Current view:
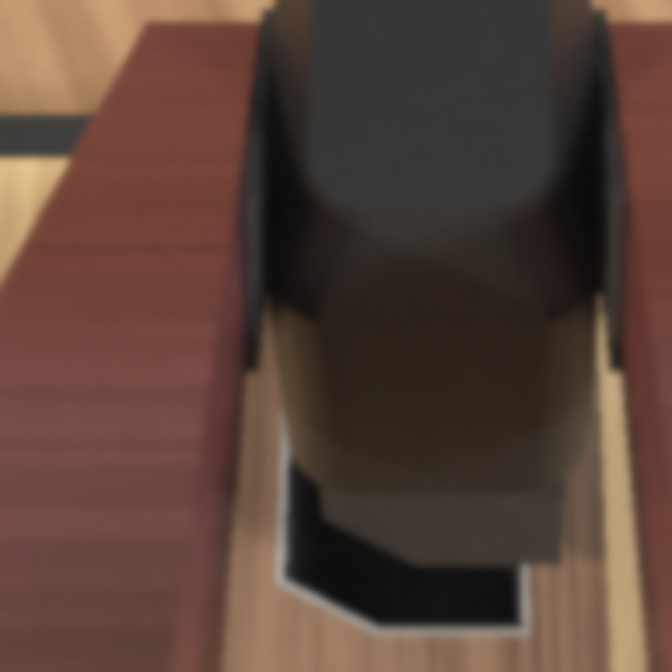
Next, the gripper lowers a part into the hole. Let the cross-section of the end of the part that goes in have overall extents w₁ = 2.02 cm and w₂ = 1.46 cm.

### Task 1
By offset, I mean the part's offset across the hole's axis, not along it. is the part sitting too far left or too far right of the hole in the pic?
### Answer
too far right
